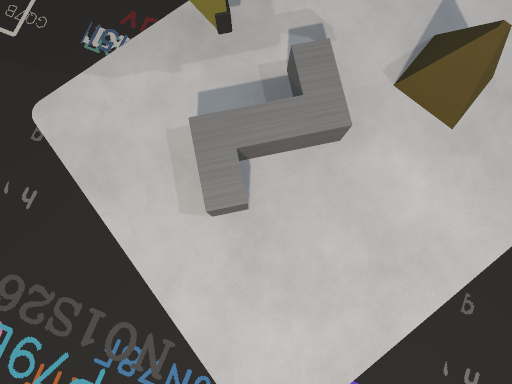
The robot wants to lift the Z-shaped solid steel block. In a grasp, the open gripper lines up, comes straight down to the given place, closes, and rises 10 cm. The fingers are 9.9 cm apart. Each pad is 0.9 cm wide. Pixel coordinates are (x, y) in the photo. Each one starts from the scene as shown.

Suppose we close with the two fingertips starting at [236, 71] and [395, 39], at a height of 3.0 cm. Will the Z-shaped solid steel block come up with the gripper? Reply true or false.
false

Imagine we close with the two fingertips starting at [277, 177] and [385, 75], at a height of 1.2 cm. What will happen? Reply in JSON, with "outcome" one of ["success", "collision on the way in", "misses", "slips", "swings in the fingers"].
{"outcome": "slips"}

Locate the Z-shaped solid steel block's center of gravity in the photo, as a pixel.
[269, 129]

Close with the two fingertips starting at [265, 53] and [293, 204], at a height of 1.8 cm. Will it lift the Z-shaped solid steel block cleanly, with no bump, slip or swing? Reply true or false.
true

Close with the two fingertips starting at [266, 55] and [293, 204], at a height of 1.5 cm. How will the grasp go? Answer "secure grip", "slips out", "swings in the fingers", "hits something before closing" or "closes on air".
secure grip

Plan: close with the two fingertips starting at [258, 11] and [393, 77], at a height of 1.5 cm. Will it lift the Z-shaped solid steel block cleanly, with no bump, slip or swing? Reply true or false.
false

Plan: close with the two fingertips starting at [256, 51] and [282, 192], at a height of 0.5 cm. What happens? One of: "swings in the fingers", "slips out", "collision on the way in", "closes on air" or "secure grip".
secure grip
